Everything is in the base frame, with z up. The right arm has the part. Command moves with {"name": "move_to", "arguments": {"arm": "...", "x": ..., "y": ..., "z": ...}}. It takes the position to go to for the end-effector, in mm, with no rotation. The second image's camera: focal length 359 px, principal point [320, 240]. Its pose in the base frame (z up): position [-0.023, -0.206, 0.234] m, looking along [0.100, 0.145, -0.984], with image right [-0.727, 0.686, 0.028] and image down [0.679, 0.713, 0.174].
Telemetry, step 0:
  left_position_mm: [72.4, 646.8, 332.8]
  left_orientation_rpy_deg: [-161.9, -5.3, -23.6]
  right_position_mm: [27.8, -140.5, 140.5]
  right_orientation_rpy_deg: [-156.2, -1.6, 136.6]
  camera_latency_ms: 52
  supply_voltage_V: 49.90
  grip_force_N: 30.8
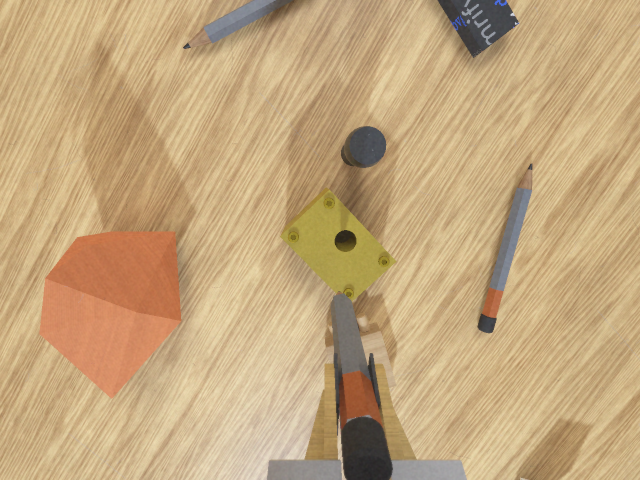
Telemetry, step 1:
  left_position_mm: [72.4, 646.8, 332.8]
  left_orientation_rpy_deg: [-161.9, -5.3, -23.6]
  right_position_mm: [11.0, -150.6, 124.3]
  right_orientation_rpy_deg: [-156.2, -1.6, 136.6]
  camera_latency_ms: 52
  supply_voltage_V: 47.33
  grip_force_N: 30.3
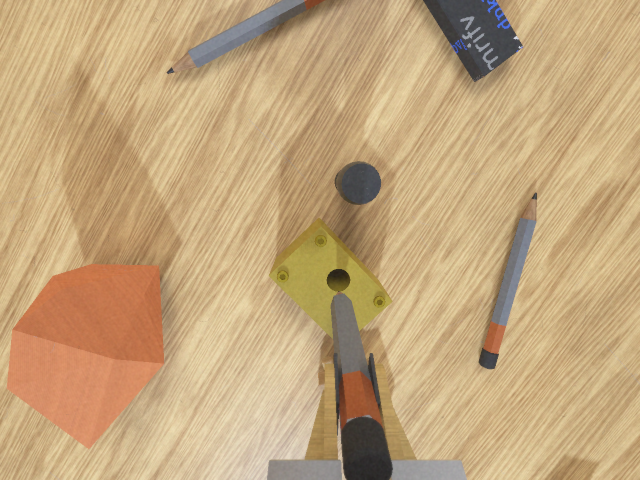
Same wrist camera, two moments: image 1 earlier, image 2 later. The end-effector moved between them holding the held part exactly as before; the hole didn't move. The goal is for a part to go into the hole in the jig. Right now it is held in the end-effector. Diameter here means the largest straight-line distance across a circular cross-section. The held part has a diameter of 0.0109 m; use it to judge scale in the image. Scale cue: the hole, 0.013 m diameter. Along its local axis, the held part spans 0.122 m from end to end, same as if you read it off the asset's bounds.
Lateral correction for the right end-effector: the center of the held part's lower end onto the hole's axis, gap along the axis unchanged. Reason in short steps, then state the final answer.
Now at [11.0, -150.6, 124.3]
Move by [-4.2, -5.1, 0.0]
x: 11.0 - 4.2 = 6.8
y: -150.6 - 5.1 = -155.7
z: 124.3 + 0.0 = 124.3
Answer: {"name": "move_to", "arguments": {"arm": "right", "x": 6.8, "y": -155.7, "z": 124.3}}
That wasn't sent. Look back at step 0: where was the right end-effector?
[27.8, -140.5, 140.5]
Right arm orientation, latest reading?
[-156.2, -1.6, 136.6]
